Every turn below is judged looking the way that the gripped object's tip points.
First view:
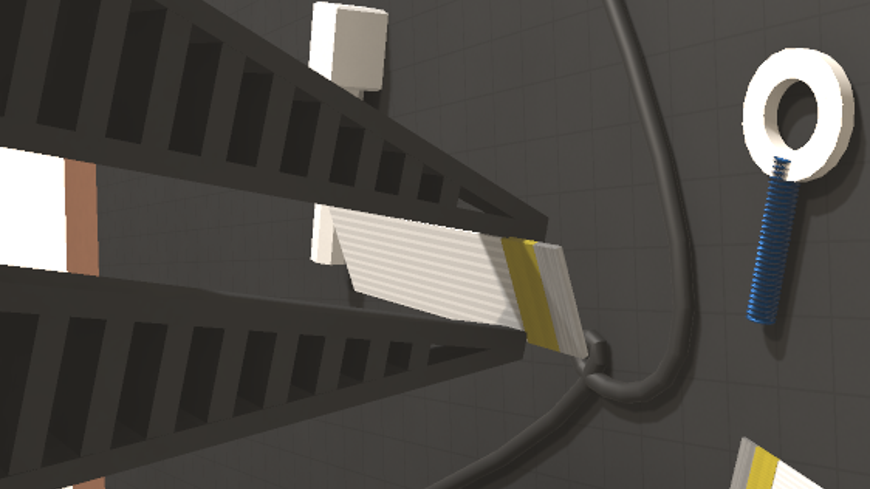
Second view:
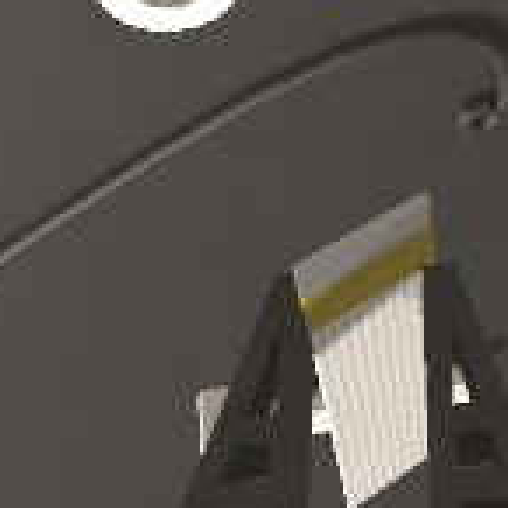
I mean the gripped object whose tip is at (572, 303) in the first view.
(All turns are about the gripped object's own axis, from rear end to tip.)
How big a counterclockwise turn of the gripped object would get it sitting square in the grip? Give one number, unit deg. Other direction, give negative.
+31
